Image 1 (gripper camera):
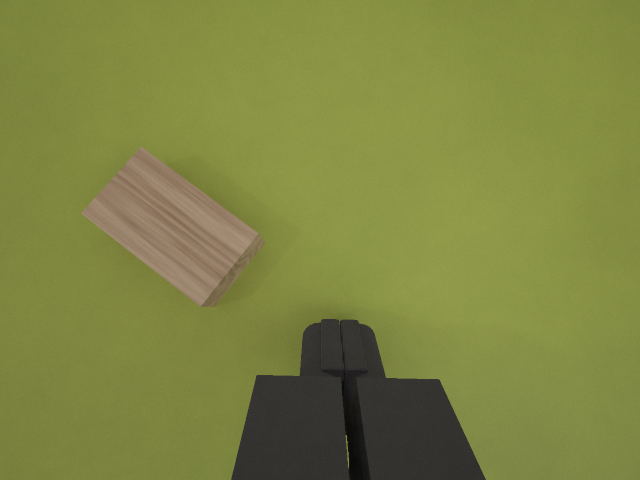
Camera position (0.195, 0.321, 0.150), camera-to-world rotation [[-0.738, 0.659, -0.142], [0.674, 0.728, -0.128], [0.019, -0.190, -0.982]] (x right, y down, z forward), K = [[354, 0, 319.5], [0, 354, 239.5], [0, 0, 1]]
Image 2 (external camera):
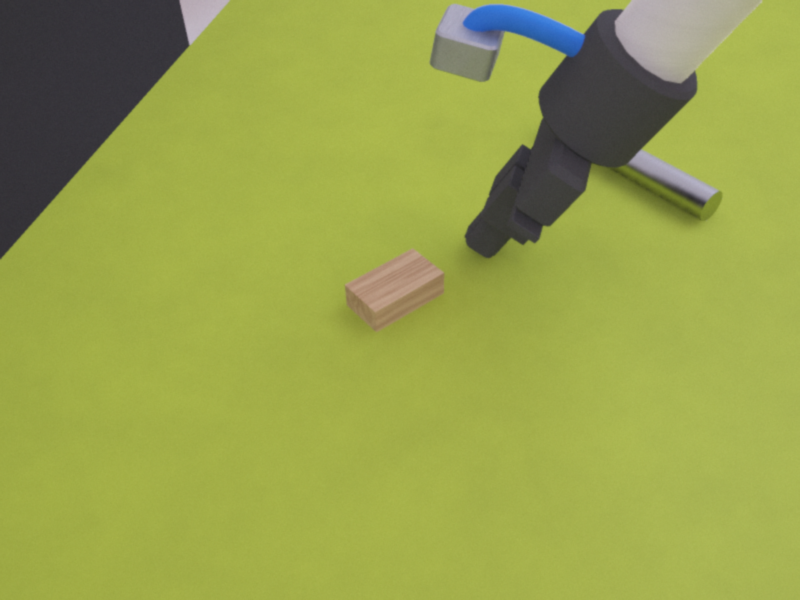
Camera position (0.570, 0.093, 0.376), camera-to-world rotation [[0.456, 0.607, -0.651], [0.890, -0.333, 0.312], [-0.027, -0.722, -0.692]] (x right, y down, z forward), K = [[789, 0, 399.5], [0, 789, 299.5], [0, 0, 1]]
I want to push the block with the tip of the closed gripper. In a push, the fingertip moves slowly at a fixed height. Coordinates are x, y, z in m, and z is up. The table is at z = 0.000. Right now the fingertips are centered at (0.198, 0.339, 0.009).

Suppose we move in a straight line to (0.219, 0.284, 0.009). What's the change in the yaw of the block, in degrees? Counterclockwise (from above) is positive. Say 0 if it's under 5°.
-15

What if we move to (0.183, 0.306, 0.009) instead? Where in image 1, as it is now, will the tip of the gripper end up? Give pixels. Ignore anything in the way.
(309, 259)

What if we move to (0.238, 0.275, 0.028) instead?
(129, 292)
